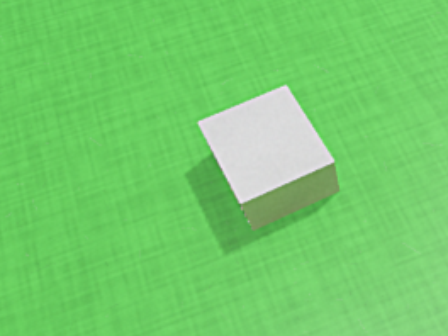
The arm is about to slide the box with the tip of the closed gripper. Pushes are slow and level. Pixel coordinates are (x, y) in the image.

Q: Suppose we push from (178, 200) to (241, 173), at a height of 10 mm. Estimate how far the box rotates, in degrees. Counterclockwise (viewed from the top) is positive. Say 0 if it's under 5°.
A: 0
